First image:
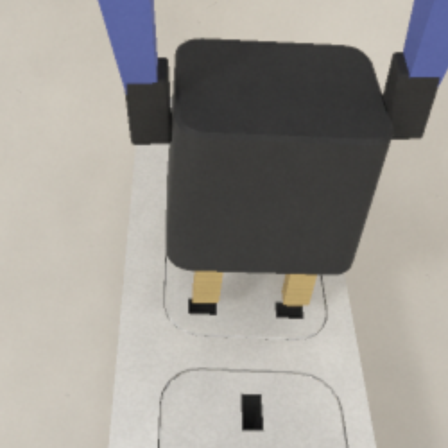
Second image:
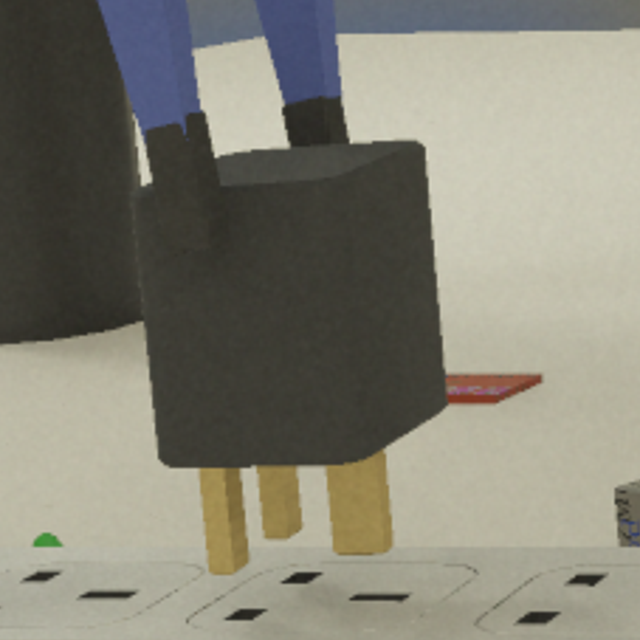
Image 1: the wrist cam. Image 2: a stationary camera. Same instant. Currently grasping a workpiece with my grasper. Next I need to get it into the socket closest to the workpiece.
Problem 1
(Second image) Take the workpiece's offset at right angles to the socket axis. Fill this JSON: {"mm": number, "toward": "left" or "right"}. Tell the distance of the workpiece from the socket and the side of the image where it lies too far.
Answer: {"mm": 1.8, "toward": "left"}
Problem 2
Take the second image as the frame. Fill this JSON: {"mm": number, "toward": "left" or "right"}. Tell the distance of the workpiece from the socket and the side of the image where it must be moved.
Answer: {"mm": 1.8, "toward": "right"}
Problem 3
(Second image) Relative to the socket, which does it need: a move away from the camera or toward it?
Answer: toward
